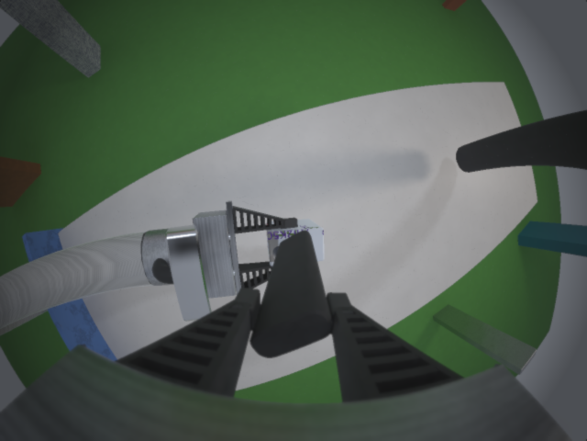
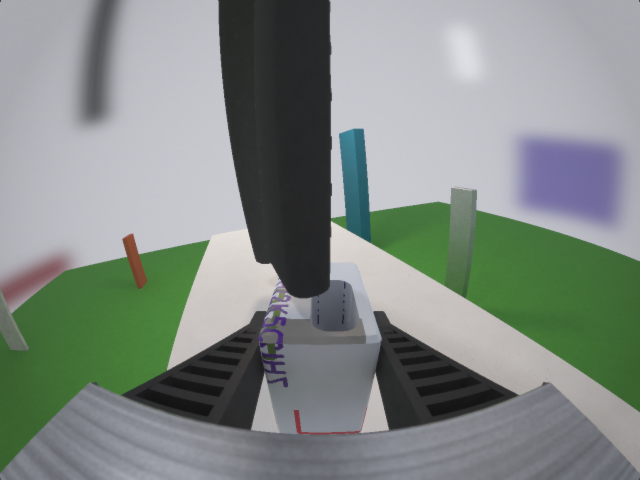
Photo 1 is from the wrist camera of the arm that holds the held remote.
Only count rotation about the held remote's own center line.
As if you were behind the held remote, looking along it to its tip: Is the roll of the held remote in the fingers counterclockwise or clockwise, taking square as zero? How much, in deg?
Counterclockwise, 31°

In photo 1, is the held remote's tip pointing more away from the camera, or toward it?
Away

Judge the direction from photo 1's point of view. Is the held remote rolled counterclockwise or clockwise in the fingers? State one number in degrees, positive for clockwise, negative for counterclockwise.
-31

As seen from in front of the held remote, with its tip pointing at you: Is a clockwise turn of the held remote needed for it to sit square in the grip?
No

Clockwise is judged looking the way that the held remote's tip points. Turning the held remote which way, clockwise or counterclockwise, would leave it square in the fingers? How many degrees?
Clockwise, 31°
